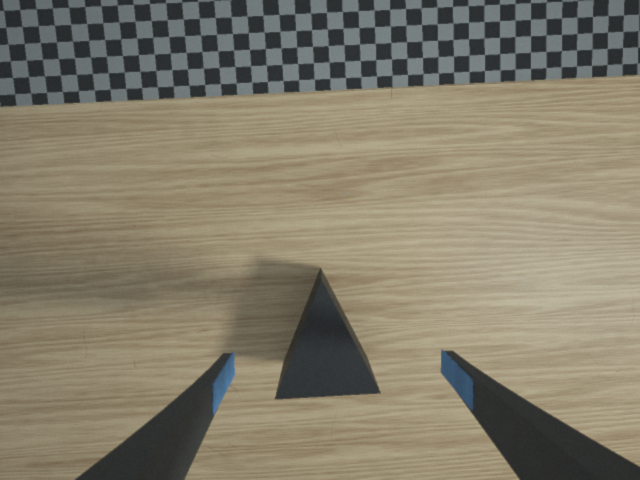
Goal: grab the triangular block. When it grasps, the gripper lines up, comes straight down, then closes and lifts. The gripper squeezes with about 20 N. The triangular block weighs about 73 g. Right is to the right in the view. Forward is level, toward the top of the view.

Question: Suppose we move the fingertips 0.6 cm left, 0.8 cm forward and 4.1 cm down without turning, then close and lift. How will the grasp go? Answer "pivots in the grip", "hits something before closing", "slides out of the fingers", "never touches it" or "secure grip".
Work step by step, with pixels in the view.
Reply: Open fingertips: (244, 315) and (399, 313)
Their height above the table: 2.1 cm
Way in: clear.
The fingers overlap it by 1.9 cm from their tips.
Width at the pads: 2.8 cm
Once gripped, the pads press on it about 25° from head-on.
Weight: about 73 g
Center of mass: (324, 341), 1.8 cm horizontally from the middle of where it's gripped
The pads can hold that.
Answer: secure grip

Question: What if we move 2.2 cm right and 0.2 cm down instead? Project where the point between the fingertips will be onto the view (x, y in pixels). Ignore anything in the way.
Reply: (384, 359)

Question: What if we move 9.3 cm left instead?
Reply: (139, 363)

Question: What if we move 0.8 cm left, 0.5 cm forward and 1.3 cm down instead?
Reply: (321, 338)

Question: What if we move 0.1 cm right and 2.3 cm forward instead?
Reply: (341, 314)

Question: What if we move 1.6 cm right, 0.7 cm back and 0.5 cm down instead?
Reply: (369, 369)

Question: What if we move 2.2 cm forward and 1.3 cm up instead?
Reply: (341, 328)

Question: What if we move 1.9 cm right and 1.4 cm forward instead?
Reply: (378, 332)

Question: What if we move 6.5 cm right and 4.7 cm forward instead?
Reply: (480, 263)
